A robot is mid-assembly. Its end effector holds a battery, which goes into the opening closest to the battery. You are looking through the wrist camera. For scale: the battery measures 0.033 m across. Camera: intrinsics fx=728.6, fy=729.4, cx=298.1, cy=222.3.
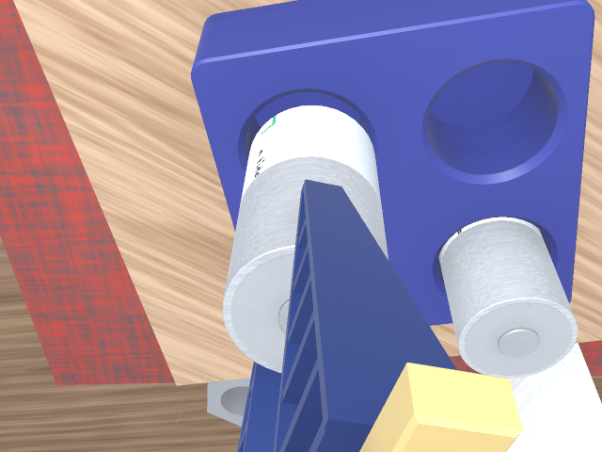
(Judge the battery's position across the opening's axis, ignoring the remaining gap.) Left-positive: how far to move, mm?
1.1 mm
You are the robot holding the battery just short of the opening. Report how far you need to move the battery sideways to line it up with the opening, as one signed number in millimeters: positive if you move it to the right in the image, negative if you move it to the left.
-1.1 mm
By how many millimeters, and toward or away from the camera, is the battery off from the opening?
5.0 mm toward the camera.
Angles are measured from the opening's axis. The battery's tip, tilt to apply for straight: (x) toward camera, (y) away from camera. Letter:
x
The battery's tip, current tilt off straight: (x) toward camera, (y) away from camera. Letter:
y
